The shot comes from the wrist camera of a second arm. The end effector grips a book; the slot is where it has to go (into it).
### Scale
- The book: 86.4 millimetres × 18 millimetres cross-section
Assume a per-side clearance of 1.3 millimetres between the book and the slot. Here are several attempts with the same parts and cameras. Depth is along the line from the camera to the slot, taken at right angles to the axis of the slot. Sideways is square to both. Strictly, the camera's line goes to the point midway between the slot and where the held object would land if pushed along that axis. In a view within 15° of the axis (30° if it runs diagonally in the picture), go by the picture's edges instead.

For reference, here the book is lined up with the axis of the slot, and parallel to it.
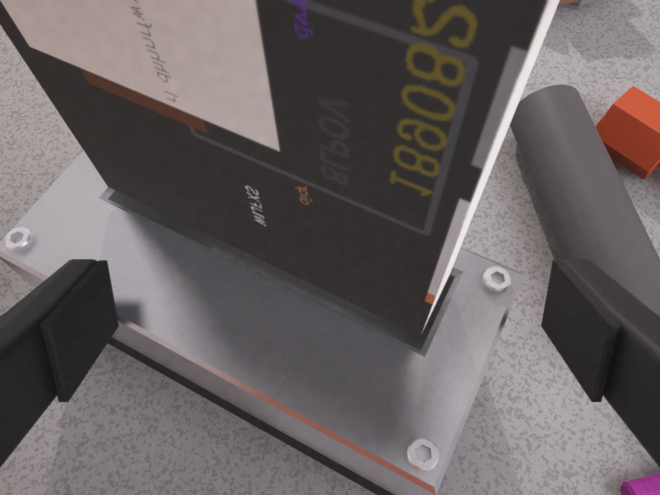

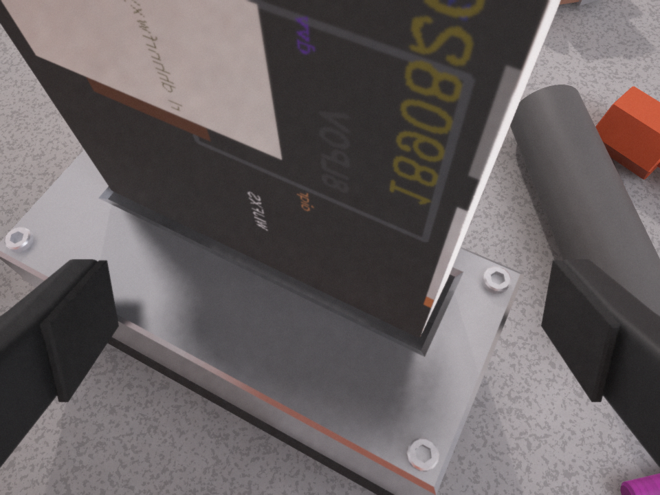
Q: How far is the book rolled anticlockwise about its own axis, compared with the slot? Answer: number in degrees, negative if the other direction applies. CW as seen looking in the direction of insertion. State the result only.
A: 0.0
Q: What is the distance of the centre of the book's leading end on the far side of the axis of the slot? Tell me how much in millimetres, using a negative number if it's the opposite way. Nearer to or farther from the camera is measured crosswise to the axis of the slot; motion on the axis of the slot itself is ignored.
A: 0.2
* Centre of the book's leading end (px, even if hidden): [273, 231]
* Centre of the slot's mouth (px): [272, 233]
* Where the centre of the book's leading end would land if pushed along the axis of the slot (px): [273, 232]

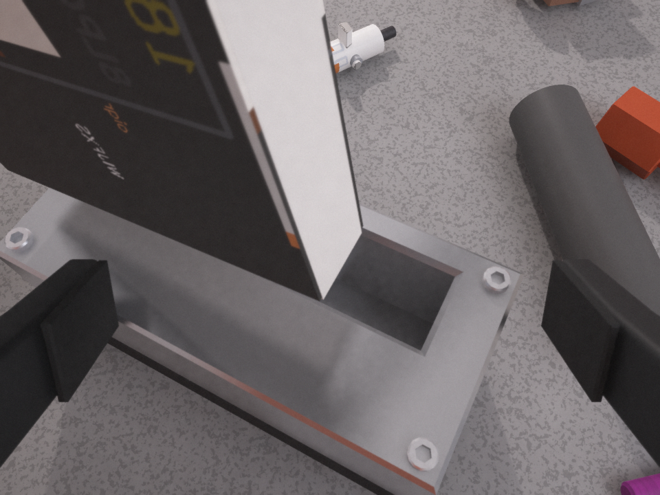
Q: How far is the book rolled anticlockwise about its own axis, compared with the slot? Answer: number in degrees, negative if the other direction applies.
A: 0.0
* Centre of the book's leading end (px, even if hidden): [169, 198]
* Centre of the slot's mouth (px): [272, 233]
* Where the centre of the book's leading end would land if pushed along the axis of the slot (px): [190, 238]

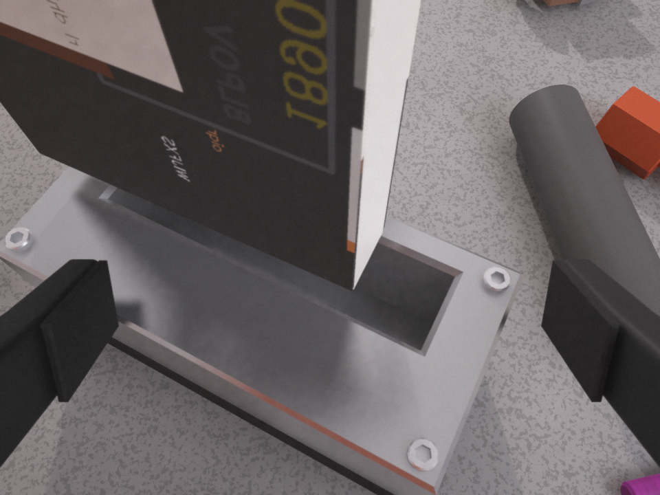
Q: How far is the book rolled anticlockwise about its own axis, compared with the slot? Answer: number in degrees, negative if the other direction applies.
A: 1.9
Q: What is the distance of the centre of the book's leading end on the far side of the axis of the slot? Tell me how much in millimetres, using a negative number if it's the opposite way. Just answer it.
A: 12.3
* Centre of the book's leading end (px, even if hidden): [206, 190]
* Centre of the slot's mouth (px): [272, 233]
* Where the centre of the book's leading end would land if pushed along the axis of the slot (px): [212, 208]
